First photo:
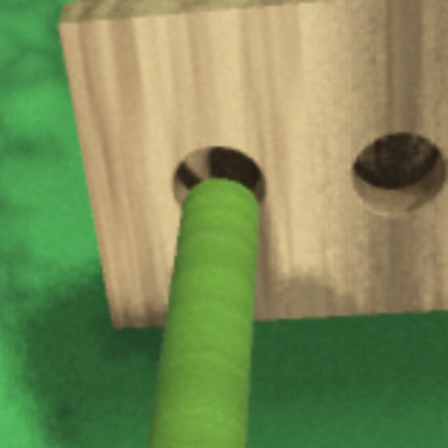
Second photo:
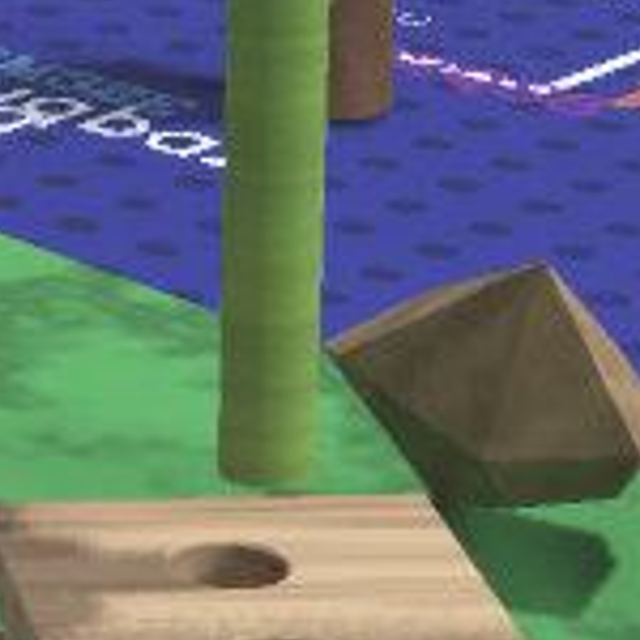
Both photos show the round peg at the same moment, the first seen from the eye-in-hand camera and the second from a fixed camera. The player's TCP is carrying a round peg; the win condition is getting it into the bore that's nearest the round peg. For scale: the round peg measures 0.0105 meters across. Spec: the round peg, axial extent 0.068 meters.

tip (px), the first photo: x=220, y=211

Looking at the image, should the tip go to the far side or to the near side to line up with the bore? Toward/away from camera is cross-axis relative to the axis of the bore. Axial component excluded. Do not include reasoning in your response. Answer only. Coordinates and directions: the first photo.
far side
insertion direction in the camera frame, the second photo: [-0.05, 0.88, 0.47]
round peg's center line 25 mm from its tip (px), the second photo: x=271, y=246
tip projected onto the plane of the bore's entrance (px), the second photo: x=258, y=566

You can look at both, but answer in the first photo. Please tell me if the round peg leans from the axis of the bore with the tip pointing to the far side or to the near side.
near side

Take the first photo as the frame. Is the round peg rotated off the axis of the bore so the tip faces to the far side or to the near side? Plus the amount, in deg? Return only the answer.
3° to the near side
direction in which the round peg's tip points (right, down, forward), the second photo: [0.01, 0.90, 0.44]
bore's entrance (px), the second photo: x=227, y=563
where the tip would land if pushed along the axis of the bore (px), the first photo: x=222, y=168

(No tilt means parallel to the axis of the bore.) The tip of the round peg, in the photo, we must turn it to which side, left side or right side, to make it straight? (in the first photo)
left

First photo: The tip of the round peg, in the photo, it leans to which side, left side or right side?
right
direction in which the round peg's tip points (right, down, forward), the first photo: [0.09, -0.60, 0.80]
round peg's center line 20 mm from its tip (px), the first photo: x=210, y=309
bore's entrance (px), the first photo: x=218, y=188
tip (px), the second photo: x=266, y=472
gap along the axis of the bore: 11.0 mm
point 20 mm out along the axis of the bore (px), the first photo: x=214, y=270
